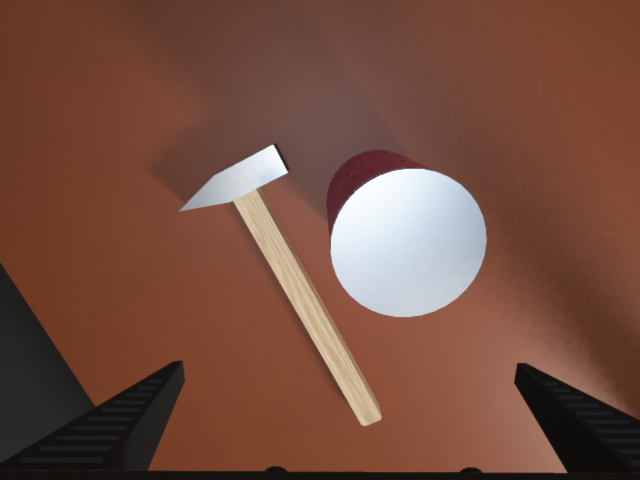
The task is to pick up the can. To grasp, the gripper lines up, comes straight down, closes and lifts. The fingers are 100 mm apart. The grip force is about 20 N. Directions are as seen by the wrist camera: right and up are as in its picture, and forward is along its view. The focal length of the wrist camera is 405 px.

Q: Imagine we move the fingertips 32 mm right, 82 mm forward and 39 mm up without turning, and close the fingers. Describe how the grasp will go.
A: It's held firmly, and lifts cleanly.
